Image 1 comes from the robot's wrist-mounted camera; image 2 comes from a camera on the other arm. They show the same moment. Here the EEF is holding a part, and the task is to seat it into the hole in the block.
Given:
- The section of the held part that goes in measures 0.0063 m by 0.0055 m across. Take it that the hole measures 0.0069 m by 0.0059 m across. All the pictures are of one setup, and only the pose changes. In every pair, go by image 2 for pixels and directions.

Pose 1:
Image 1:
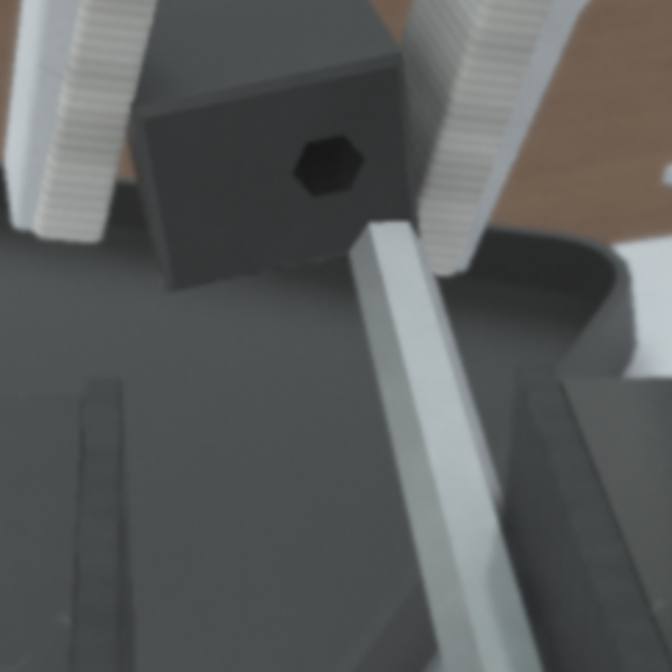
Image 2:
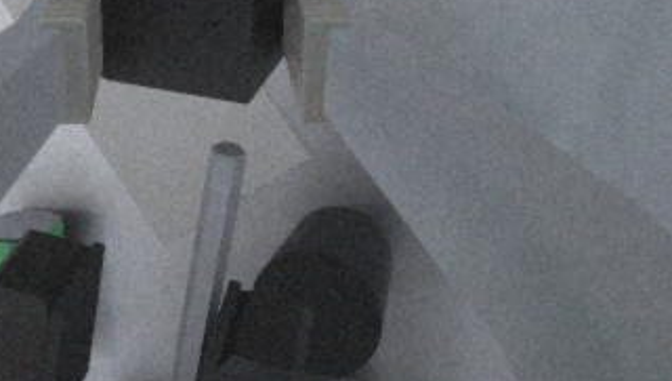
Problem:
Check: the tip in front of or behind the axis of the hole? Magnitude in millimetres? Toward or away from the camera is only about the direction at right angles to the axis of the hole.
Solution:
0.2 mm behind

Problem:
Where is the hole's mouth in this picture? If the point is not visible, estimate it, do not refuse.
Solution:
(220, 75)

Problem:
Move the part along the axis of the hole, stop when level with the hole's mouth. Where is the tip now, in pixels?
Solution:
(231, 75)

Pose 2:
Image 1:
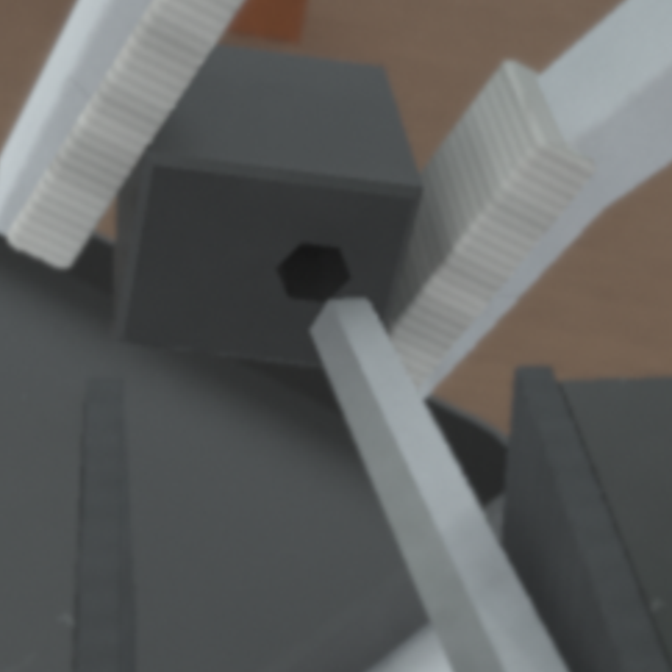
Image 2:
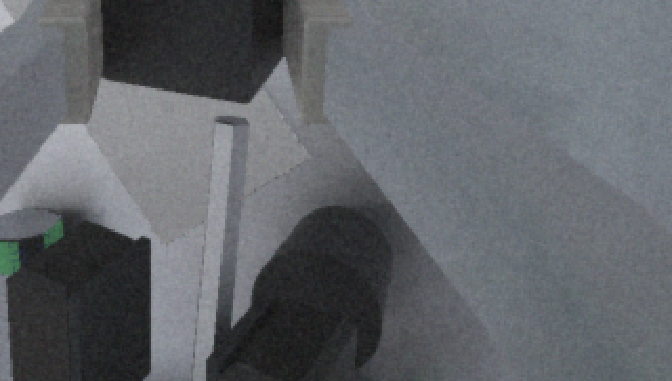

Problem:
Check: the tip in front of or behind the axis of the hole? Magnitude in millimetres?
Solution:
0.3 mm in front

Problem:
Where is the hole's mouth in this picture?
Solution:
(220, 75)

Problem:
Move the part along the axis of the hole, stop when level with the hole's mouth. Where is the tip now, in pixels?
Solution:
(233, 76)

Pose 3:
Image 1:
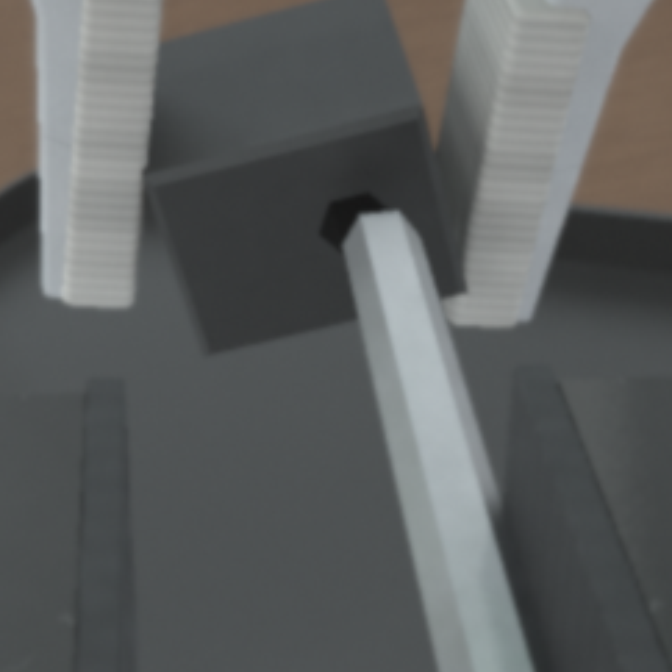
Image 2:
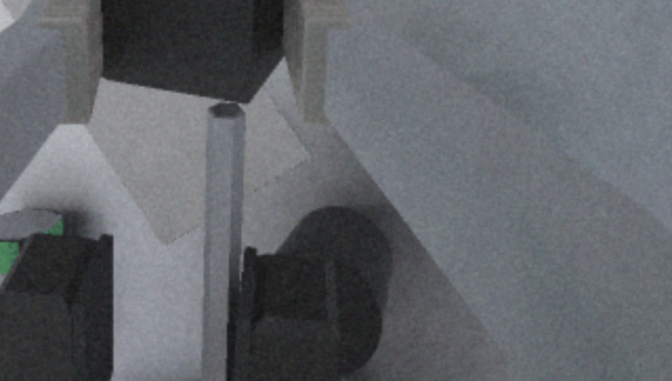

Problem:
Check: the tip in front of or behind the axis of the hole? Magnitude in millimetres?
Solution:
1.9 mm in front

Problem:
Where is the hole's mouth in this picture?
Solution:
(220, 75)

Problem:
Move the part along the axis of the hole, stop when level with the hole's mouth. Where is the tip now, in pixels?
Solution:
(227, 80)
